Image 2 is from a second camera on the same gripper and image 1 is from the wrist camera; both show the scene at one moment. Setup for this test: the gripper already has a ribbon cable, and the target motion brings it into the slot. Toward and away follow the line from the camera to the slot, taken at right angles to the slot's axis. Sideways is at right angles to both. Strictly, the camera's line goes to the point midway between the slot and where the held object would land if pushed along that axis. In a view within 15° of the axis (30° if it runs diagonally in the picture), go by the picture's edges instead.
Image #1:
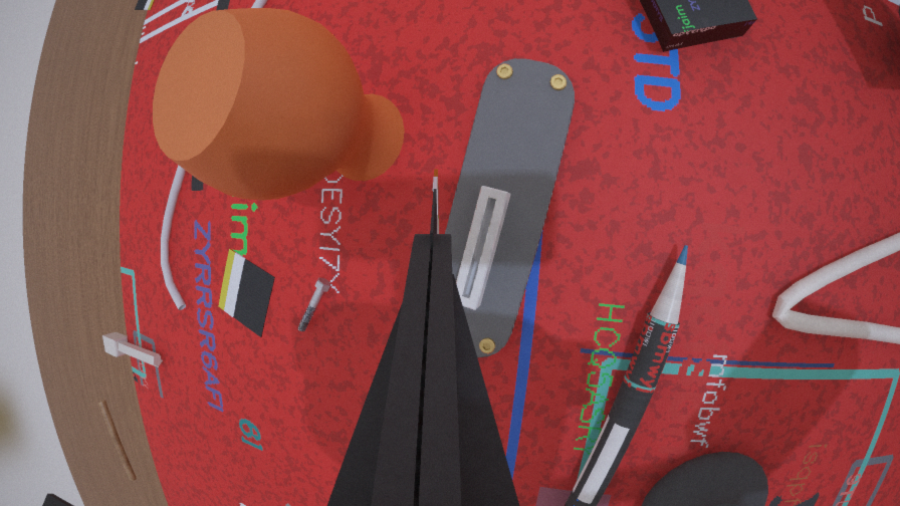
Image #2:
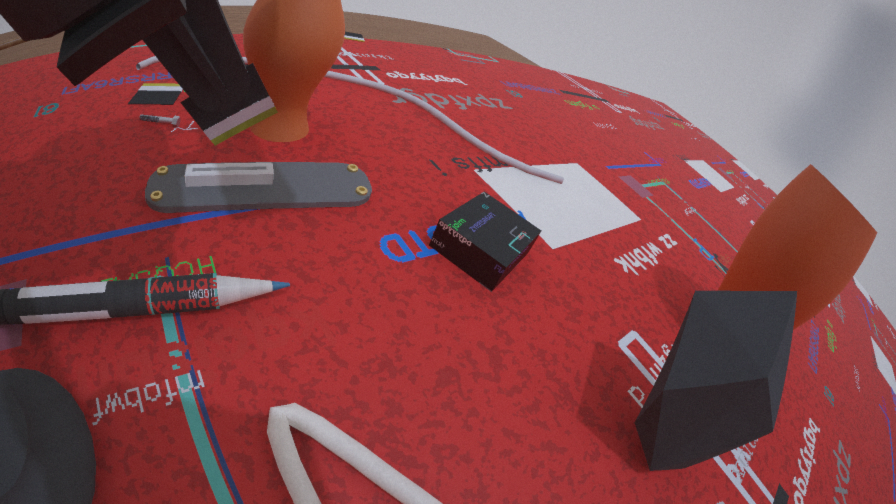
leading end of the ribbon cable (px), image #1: (437, 219)
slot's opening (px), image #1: (478, 248)
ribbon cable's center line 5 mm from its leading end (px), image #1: (436, 229)
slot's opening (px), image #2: (229, 168)
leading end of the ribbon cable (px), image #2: (245, 128)
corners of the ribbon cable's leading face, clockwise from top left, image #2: (215, 143), (276, 111), (277, 113), (215, 145)
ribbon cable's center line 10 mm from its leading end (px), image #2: (235, 112)
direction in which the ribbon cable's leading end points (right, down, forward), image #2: [-0.05, 0.29, 0.96]
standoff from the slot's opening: 11.3 mm
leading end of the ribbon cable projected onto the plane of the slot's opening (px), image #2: (244, 153)
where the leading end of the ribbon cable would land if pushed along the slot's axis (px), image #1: (450, 218)

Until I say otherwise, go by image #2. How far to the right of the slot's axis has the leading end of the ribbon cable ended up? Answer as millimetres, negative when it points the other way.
5.7

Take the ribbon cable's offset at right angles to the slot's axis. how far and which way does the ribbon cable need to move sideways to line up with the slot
5.7 mm left

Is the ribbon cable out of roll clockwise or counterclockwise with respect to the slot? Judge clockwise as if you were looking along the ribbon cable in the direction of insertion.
counterclockwise

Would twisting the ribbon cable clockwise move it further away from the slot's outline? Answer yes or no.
No

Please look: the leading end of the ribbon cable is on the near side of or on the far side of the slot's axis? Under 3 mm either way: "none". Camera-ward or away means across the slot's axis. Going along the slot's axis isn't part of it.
far side

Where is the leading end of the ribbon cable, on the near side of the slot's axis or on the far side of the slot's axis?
far side

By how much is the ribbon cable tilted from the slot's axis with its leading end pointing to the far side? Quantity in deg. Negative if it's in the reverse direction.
25

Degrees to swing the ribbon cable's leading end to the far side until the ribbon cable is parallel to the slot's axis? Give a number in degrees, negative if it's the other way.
-25
